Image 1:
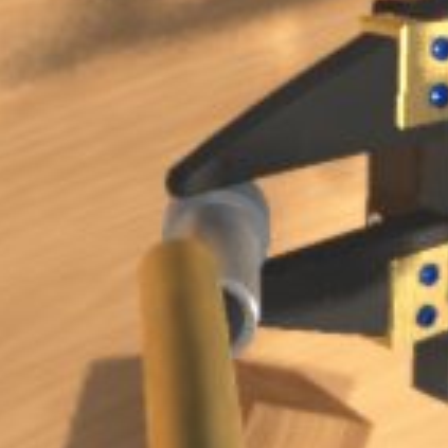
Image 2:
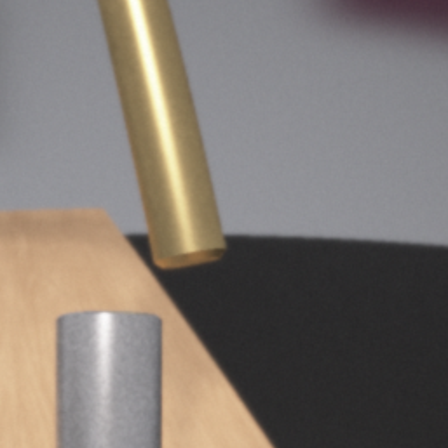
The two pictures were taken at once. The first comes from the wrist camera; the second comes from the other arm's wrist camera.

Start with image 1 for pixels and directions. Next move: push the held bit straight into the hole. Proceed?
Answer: No. Tilt the held bit's back end 7.9° left and 10.2° towards the camera, pivoting on its leading end. Move the held bit 4.3 mm right and 9.7 mm away from the camera. Then guide it straight in.
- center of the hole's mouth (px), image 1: (206, 321)
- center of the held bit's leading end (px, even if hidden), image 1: (177, 267)
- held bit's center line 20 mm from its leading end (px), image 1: (188, 371)
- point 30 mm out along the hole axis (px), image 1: (194, 439)
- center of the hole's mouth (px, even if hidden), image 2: (108, 317)
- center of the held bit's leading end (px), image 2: (191, 262)
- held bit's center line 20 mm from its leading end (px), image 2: (159, 113)
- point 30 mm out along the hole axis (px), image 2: (109, 89)
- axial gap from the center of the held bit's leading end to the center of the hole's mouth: 7.3 mm
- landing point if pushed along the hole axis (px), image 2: (192, 320)
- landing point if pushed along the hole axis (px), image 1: (181, 245)
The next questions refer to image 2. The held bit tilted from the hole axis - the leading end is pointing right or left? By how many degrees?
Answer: 11.0° right
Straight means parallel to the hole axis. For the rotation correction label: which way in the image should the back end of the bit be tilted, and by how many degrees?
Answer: Right, 11.0°
